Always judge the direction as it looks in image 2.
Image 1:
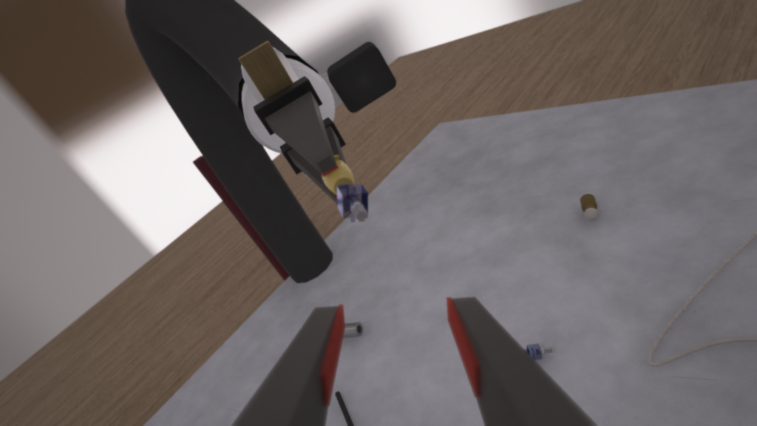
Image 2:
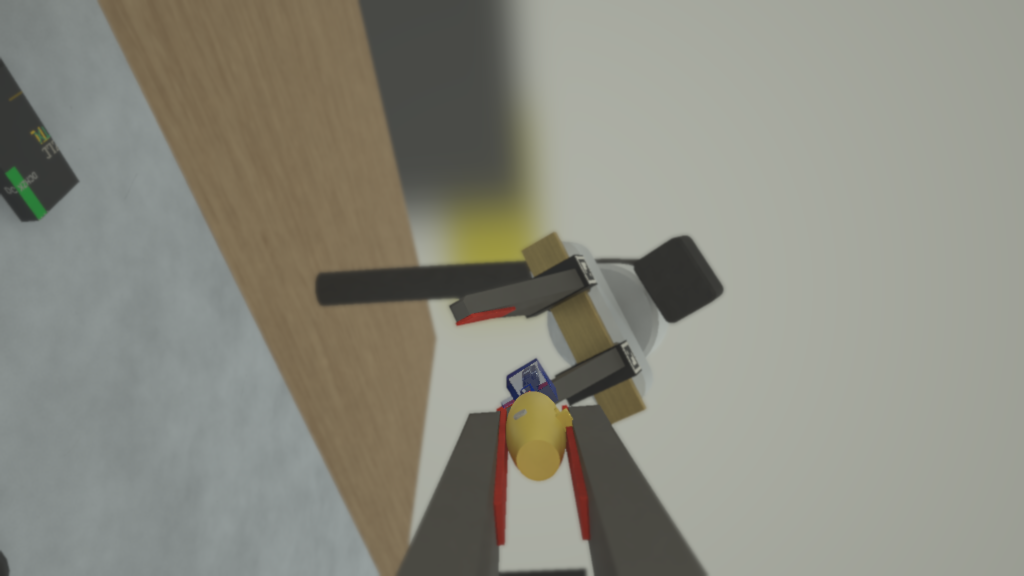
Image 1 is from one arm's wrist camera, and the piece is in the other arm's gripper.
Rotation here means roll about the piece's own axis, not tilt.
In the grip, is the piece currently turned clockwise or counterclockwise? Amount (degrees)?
27° counterclockwise
